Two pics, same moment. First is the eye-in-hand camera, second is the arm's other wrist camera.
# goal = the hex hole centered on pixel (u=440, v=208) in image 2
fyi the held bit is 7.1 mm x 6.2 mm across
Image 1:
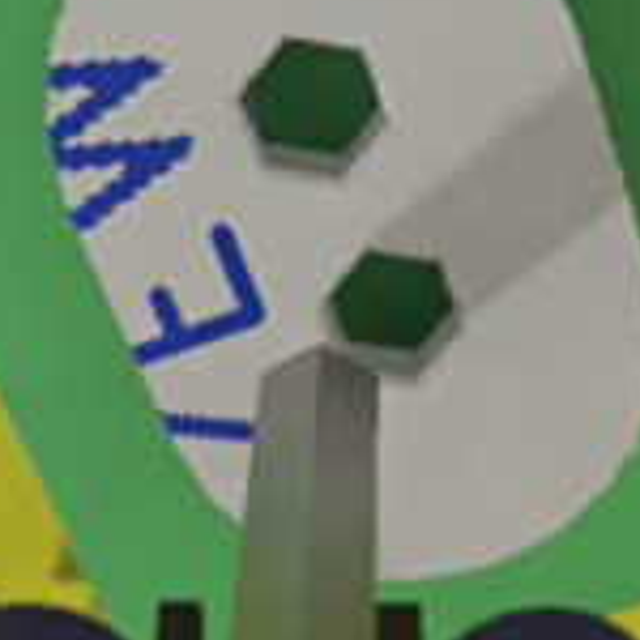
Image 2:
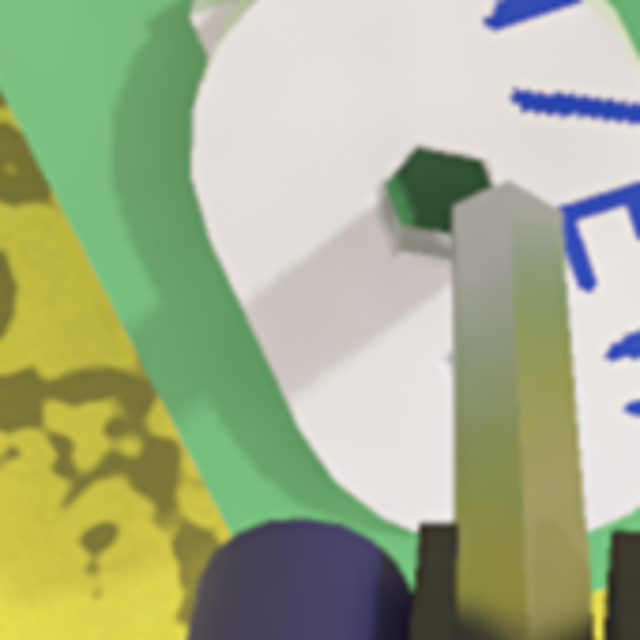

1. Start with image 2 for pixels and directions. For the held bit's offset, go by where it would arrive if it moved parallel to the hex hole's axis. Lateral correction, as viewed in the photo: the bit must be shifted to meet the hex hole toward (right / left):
Left

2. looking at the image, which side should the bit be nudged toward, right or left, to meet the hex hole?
left

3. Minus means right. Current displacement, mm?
-4 mm

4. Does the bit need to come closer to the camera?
No.

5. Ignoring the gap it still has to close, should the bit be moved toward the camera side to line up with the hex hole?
No

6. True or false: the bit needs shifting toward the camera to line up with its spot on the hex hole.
False

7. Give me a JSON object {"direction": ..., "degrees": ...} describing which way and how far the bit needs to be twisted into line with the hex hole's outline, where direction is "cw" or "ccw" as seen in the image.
{"direction": "ccw", "degrees": 22}

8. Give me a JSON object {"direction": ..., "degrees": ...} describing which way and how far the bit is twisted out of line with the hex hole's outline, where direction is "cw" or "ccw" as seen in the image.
{"direction": "cw", "degrees": 22}

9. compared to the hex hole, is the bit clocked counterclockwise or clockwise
clockwise

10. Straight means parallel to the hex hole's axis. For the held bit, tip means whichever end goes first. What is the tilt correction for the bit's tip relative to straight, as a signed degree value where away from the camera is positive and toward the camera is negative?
+2°

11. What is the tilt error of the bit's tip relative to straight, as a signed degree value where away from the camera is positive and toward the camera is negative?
-2°
